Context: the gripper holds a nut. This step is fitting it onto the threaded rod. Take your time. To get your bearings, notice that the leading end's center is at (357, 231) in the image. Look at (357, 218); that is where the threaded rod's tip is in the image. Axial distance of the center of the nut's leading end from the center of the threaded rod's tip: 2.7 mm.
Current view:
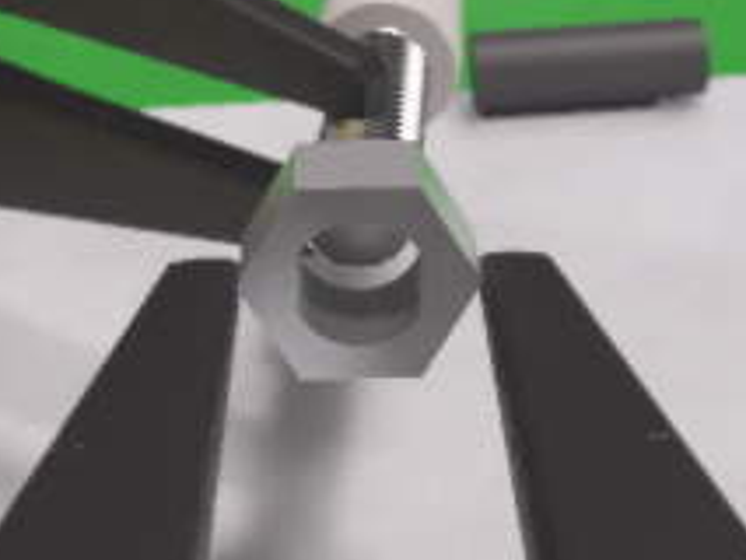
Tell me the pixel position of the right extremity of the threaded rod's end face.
(415, 228)
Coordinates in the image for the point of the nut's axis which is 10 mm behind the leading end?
(359, 284)
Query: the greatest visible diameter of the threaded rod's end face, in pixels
118 px
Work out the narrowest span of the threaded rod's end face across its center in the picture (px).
106 px
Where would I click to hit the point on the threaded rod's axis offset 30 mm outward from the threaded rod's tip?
(328, 385)
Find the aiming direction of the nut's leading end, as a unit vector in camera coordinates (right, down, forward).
[0.00, -0.30, 0.95]
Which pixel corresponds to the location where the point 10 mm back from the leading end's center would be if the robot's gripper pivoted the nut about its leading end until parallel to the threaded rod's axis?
(349, 280)
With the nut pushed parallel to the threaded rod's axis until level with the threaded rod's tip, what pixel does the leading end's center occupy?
(360, 219)
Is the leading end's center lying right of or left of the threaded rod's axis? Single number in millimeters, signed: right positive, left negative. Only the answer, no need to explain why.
+0.3
